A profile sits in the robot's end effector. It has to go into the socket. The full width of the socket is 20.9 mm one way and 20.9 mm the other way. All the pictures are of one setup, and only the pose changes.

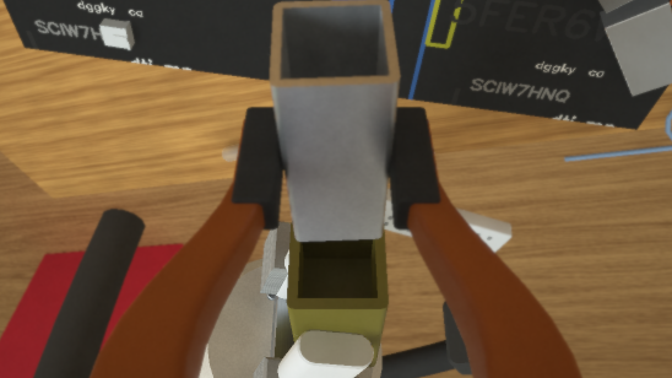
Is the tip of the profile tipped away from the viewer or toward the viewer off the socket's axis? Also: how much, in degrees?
0°
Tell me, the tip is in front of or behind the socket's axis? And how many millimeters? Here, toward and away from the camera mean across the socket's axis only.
behind, 2.8 mm
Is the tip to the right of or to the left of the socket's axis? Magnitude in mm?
left, 0.1 mm
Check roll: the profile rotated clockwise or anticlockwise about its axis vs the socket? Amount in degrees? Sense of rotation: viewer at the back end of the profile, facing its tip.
anticlockwise, 2°
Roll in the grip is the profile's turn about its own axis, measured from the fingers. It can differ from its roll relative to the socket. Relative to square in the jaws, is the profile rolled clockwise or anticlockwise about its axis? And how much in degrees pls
anticlockwise, 2°
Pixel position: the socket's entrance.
[337, 261]
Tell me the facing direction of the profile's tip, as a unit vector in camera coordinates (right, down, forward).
[0.02, 0.59, 0.81]

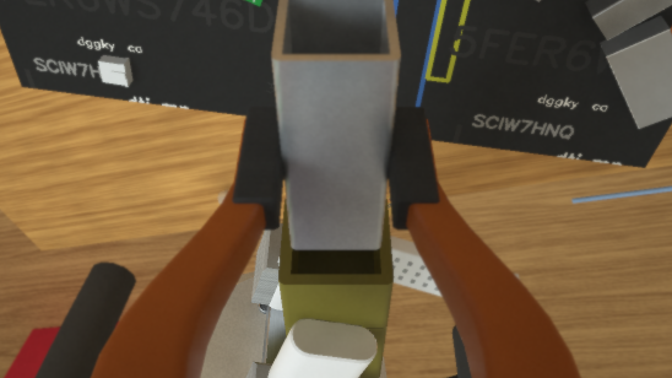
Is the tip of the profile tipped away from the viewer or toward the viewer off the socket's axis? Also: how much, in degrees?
0°
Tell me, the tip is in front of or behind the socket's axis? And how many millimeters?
0.0 mm
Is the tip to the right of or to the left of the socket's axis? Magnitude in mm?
0.0 mm
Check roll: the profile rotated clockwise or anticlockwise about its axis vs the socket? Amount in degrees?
0°
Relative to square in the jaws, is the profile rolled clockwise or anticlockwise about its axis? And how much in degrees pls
0°
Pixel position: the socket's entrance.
[336, 236]
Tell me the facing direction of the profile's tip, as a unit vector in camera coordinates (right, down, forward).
[0.00, 0.70, 0.72]

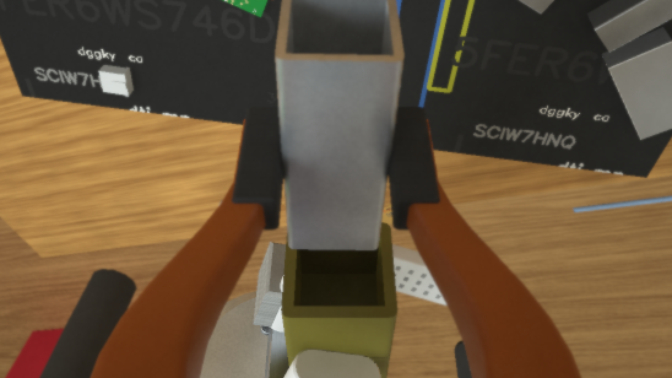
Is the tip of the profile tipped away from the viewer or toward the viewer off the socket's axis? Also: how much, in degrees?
0°
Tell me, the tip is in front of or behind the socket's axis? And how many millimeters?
behind, 5.7 mm
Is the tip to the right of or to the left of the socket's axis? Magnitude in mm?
left, 1.3 mm
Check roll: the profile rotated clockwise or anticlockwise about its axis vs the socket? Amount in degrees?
0°
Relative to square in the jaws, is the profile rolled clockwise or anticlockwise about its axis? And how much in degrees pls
0°
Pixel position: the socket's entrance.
[339, 266]
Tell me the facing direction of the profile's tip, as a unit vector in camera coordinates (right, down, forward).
[-0.02, 0.70, 0.72]

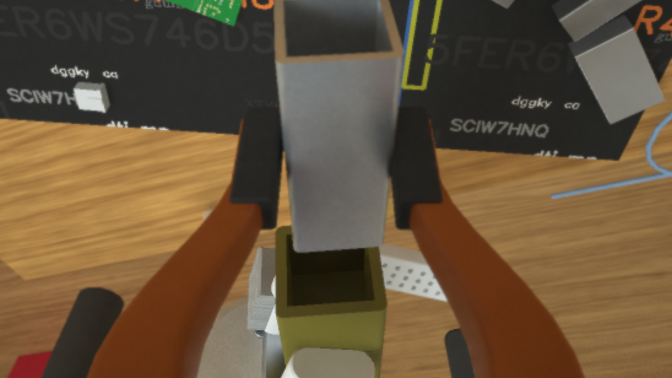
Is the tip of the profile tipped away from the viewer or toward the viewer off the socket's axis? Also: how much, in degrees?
0°
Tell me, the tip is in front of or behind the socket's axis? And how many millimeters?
behind, 2.8 mm
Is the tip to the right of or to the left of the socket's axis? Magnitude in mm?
right, 2.2 mm
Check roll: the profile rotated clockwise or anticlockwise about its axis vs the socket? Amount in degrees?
anticlockwise, 1°
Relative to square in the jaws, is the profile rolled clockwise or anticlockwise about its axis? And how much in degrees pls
anticlockwise, 5°
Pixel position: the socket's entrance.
[328, 265]
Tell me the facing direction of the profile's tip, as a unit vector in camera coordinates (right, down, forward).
[0.00, 0.70, 0.72]

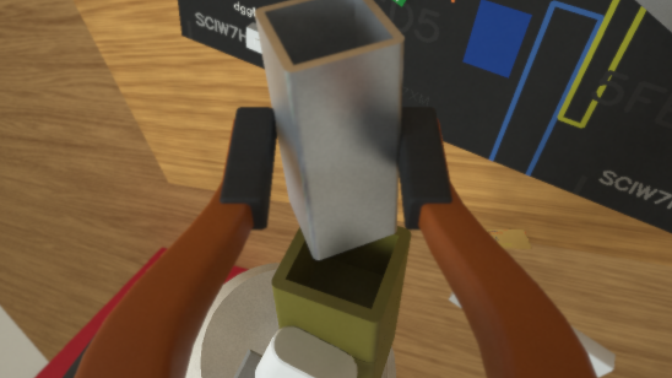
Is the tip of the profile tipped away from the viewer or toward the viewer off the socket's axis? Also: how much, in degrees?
toward, 1°
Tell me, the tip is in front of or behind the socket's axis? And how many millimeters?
behind, 5.6 mm
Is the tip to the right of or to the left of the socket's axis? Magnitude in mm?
left, 0.7 mm
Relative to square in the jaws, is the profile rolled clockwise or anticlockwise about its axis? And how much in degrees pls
anticlockwise, 21°
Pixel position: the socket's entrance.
[343, 256]
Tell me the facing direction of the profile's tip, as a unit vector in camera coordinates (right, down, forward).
[0.06, 0.70, 0.72]

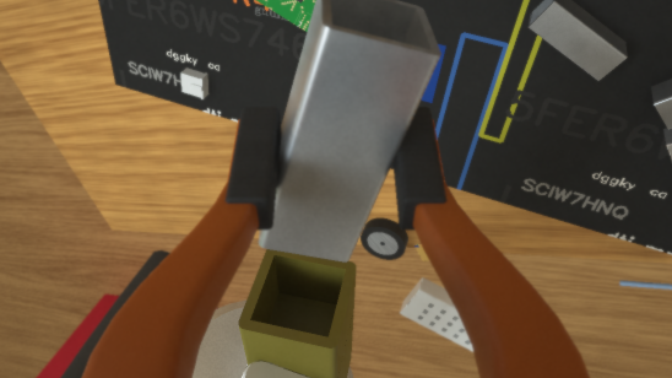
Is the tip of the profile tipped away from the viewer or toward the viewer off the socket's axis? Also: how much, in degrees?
toward, 6°
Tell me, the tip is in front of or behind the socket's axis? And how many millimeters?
in front, 2.6 mm
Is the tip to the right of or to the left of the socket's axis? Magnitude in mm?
right, 2.4 mm
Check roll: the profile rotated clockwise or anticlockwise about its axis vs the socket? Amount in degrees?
anticlockwise, 14°
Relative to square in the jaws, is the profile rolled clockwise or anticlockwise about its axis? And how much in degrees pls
anticlockwise, 2°
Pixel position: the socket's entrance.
[299, 293]
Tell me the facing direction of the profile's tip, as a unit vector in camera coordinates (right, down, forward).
[-0.28, 0.77, 0.58]

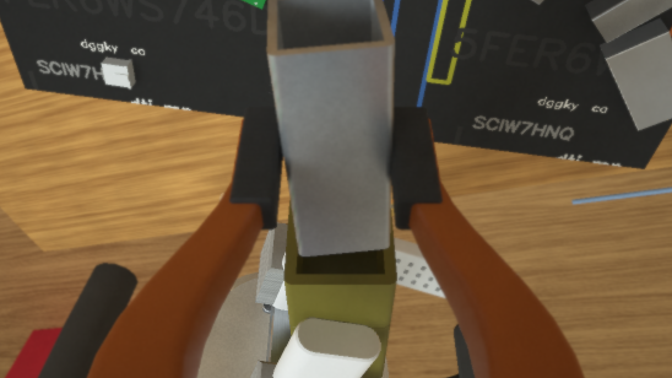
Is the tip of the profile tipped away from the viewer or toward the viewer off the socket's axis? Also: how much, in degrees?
toward, 3°
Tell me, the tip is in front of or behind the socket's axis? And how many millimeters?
in front, 2.8 mm
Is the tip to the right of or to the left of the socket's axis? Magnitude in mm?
right, 0.1 mm
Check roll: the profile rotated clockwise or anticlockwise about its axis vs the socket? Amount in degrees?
anticlockwise, 5°
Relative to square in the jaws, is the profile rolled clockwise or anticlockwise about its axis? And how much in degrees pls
anticlockwise, 5°
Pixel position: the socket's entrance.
[340, 237]
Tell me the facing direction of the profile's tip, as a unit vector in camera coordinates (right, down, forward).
[0.05, 0.74, 0.68]

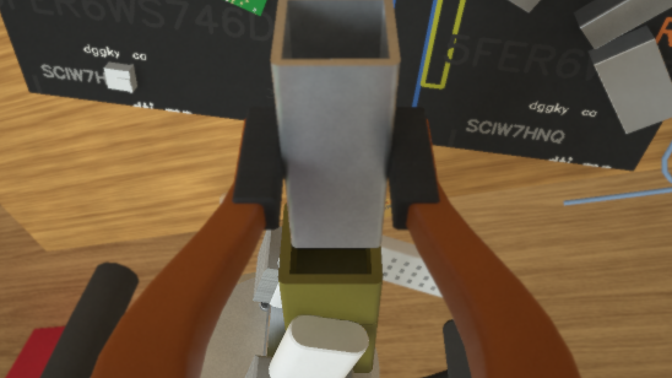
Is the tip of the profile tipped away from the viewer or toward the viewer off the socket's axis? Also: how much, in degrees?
away, 2°
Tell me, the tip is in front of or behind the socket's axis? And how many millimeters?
in front, 6.2 mm
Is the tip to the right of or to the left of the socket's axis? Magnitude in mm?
right, 1.4 mm
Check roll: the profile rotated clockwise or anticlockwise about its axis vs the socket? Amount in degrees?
0°
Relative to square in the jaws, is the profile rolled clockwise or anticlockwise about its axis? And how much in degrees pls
0°
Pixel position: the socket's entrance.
[330, 239]
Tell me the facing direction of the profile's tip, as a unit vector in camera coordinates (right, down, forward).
[0.00, 0.68, 0.74]
